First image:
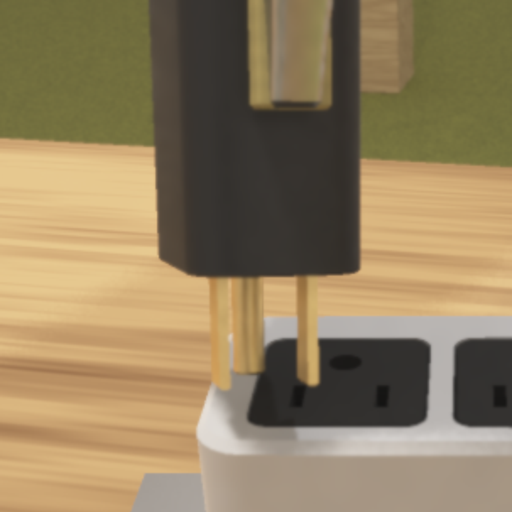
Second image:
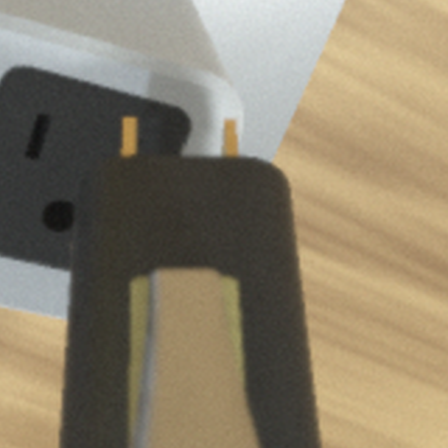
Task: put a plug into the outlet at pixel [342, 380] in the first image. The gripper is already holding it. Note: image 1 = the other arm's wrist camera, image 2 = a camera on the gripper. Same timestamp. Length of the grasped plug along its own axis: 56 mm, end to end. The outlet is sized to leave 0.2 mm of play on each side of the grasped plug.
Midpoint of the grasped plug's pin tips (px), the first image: (257, 379)
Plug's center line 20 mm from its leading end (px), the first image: (254, 240)
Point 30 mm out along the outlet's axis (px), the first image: (333, 191)
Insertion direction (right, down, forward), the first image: [0.03, 0.83, 0.56]
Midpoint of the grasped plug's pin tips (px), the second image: (177, 162)
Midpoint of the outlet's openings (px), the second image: (72, 180)
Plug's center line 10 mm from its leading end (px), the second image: (179, 219)
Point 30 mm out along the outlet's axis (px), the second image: (88, 308)
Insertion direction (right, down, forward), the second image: [-0.12, -0.54, 0.83]
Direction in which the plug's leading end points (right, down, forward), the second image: [0.00, -0.77, 0.64]
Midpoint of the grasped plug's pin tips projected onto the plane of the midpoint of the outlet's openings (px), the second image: (172, 146)
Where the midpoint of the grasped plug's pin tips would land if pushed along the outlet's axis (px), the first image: (259, 407)
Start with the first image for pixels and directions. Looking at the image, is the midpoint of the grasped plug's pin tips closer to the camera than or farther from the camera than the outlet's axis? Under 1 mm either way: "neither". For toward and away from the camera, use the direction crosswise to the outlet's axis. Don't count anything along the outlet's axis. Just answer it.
Closer
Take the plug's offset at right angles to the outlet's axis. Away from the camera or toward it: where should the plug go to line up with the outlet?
Away from it
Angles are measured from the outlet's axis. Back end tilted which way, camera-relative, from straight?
Away from the camera.
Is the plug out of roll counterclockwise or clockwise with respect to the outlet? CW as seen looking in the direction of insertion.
Counterclockwise
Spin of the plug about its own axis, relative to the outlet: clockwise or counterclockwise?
Counterclockwise
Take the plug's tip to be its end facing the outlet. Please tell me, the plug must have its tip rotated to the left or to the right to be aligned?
To the right.
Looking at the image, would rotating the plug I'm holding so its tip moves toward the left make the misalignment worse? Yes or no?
Yes
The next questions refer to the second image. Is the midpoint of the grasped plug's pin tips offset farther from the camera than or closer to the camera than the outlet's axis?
Closer
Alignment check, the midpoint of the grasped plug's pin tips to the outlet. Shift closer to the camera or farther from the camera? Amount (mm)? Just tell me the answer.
2 mm farther
